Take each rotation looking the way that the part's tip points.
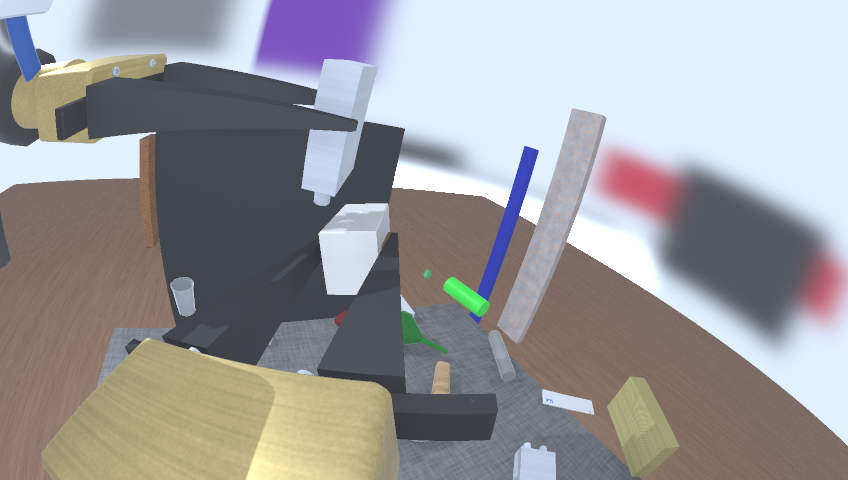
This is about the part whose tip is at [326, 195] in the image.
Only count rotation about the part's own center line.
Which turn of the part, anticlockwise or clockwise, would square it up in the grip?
anticlockwise
